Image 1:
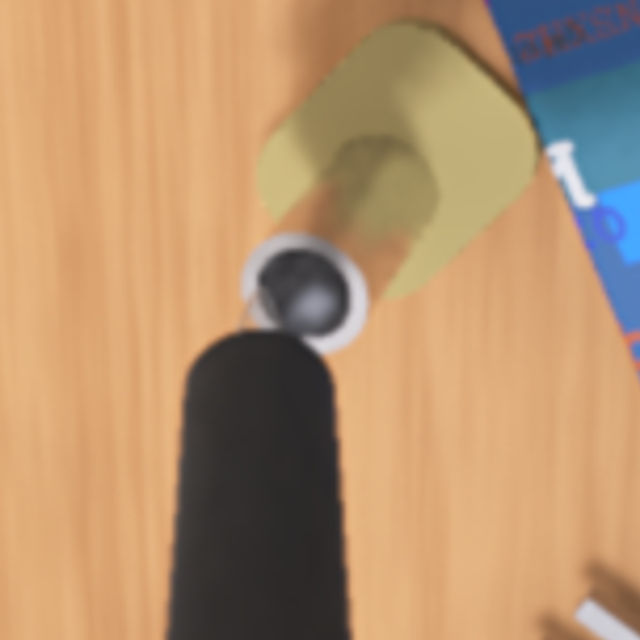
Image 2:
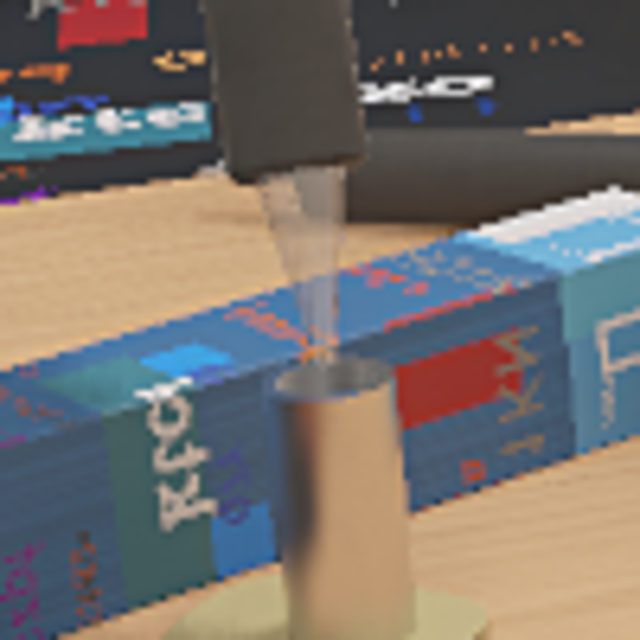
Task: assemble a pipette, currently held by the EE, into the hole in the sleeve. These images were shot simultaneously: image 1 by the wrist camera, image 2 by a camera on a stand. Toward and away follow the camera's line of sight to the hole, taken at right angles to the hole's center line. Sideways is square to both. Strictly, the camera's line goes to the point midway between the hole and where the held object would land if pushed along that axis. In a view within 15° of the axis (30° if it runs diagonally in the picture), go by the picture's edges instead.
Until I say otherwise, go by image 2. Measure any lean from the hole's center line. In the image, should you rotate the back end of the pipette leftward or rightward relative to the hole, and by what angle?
Rightward, 2°
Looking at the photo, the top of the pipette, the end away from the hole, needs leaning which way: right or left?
right
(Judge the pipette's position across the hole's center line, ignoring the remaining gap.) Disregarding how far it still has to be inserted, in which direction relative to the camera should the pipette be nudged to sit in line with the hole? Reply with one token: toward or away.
away
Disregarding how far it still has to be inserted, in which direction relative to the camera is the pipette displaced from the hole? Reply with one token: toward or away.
toward
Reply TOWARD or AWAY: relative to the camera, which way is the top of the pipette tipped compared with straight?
AWAY
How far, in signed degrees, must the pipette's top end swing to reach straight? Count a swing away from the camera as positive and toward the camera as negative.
-20°
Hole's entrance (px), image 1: (304, 294)
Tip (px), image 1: (260, 294)
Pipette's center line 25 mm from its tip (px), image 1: (259, 405)
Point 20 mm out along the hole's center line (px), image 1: (245, 373)
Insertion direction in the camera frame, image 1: [0.34, -0.35, 0.87]
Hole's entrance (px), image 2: (327, 378)
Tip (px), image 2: (326, 365)
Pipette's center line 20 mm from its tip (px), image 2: (301, 192)
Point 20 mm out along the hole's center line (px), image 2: (310, 213)
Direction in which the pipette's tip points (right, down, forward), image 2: [0.14, 0.99, 0.02]
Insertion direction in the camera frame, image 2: [0.10, 0.93, 0.36]
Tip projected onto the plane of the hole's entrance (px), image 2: (328, 390)
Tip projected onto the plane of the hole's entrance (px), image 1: (268, 283)
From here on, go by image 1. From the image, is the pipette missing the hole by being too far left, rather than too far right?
Yes
